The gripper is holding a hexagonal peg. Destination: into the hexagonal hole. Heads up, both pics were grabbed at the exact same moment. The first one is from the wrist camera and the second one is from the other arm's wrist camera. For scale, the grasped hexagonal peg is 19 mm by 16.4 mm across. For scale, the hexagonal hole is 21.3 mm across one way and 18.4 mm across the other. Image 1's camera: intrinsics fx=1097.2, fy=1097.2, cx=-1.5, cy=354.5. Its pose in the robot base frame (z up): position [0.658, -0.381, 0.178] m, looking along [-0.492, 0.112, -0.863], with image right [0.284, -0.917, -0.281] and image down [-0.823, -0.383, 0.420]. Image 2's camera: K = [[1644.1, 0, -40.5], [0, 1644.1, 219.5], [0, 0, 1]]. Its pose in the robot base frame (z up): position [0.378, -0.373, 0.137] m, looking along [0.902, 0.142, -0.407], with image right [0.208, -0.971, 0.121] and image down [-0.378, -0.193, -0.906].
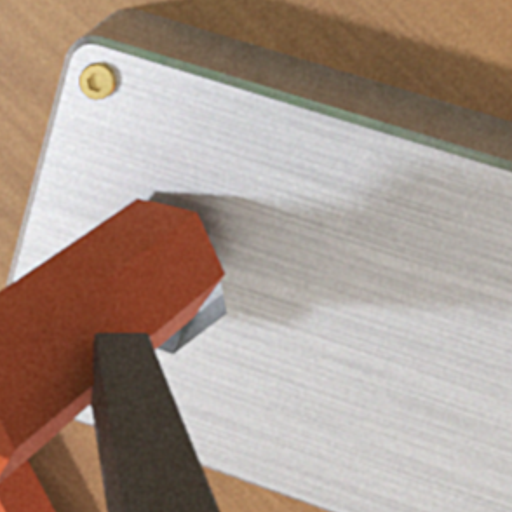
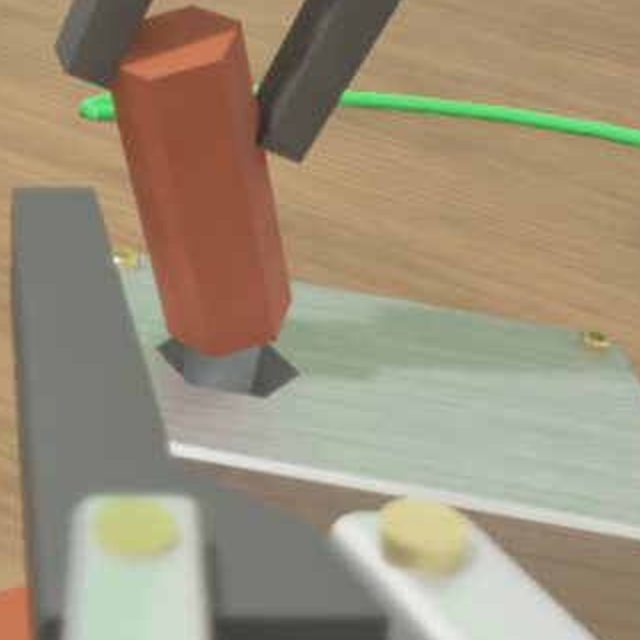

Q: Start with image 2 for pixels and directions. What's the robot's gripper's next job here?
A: Swing the hexagonal peg's back end 18° right and 15° away from the camera, pivoting on its tip. Roll it 14° clockwise, as seen from its back end. Shift the hexagonal peg 1 mm right and 7 mm towards the camera. Then slide it straight in.
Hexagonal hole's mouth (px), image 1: [157, 290]
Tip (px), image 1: [166, 257]
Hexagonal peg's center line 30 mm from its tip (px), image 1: [39, 354]
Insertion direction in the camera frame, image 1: [0.28, -0.42, 0.86]
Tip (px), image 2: [230, 316]
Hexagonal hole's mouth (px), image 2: [227, 360]
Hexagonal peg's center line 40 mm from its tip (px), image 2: [181, 87]
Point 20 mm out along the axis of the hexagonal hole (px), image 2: [254, 235]
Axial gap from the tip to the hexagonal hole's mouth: 4 mm
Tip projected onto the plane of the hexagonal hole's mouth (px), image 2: [225, 339]
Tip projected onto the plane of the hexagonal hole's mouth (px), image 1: [169, 248]

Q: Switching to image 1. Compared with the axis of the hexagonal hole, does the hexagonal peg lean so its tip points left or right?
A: Right

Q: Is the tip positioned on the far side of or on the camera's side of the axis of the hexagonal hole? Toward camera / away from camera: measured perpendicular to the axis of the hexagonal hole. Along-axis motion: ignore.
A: Camera's side

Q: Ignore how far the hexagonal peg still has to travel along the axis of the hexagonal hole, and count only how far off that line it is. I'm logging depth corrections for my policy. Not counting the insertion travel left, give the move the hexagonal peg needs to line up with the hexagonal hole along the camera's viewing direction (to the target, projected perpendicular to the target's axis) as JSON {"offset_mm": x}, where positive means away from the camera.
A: {"offset_mm": 7}
